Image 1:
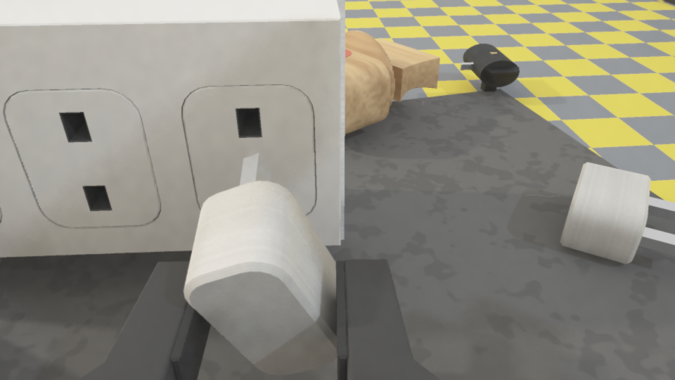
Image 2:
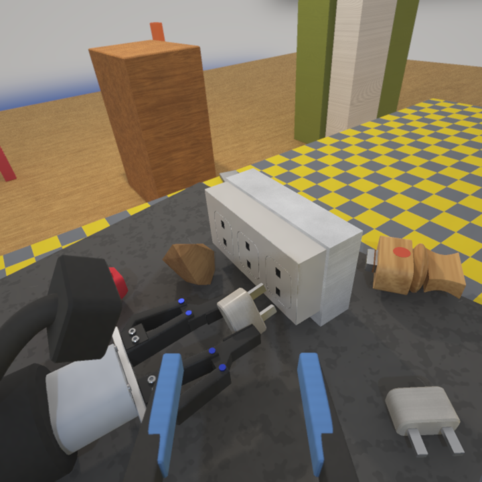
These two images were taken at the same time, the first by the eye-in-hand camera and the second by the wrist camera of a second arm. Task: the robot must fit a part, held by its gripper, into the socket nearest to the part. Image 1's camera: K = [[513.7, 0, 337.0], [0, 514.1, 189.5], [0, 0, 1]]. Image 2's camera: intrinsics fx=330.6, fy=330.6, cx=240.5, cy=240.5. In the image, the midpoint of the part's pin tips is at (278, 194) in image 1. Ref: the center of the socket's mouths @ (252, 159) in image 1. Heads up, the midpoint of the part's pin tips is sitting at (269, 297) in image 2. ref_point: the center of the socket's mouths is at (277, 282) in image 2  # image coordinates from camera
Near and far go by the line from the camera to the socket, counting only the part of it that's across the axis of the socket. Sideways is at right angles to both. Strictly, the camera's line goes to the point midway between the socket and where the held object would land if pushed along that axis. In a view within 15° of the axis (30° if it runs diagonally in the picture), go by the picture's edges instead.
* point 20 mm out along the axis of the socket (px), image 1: (245, 200)
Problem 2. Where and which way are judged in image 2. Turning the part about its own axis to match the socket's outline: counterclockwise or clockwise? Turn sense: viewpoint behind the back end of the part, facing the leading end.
clockwise
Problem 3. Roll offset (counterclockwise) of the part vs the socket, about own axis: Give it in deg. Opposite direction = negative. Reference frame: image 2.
+22
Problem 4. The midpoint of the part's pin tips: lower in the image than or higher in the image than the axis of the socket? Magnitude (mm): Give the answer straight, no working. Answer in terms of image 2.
lower, 7.2 mm
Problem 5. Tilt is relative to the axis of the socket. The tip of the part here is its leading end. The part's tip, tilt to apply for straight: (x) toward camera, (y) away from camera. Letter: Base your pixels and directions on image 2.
y
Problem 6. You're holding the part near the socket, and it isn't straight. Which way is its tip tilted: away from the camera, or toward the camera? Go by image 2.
toward
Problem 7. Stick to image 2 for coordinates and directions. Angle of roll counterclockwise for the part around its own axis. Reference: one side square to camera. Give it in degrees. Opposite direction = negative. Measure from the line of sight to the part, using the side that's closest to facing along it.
-33
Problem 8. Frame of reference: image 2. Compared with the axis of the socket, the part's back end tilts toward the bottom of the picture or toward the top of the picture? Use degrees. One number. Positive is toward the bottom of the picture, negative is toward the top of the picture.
+6
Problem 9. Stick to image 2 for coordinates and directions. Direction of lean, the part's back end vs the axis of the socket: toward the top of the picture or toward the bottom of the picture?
down
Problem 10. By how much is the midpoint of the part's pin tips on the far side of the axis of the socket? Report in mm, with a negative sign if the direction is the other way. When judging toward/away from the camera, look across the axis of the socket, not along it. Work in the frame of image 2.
-2.7
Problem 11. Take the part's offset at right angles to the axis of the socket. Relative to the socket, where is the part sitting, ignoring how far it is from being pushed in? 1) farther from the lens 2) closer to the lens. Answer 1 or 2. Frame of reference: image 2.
2
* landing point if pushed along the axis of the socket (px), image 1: (280, 166)
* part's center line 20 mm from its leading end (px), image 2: (249, 311)
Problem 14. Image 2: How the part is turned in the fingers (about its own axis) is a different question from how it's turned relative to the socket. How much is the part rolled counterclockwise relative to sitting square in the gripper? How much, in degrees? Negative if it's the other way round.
+22
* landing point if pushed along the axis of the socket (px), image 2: (283, 289)
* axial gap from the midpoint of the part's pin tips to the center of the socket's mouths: 14.3 mm
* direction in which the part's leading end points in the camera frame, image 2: [0.82, -0.51, 0.28]
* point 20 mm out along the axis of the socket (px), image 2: (258, 293)
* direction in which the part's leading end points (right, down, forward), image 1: [-0.04, -0.68, 0.73]
